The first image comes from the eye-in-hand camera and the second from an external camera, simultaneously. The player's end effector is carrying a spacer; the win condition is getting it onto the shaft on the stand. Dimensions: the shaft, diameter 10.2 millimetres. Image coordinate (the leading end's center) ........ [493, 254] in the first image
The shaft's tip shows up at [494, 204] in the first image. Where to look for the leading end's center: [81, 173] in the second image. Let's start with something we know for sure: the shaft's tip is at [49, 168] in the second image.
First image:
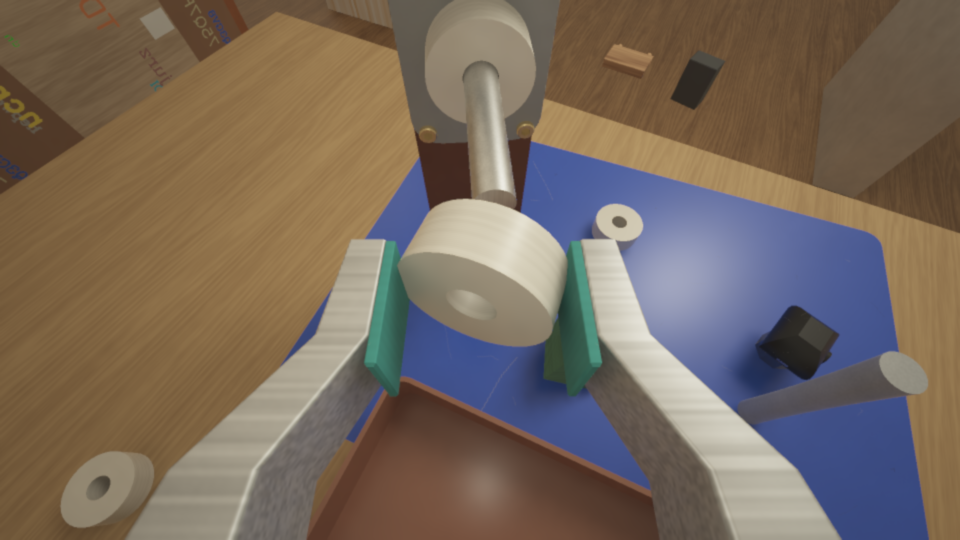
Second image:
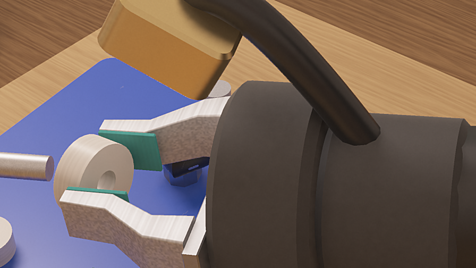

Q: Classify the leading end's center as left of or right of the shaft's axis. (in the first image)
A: Left
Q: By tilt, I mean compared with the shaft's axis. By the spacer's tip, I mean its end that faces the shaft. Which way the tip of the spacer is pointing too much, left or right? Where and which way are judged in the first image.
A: It points too much to the right.
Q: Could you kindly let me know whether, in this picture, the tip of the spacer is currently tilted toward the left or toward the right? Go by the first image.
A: The tip is tilted toward the right.
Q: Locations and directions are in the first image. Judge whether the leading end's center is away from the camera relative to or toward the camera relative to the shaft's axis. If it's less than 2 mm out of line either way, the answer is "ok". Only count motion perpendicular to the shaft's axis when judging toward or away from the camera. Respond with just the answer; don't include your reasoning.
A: ok
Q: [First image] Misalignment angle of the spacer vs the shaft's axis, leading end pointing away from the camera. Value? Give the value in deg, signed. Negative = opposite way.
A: +5
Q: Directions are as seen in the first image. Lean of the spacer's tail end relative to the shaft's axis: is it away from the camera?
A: No
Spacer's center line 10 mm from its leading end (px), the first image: [476, 293]
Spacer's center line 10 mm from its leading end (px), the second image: [100, 181]
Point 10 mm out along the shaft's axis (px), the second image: [74, 170]
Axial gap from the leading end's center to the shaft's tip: 13.7 mm
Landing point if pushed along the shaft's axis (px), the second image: [48, 170]
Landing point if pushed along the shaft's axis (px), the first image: [488, 204]
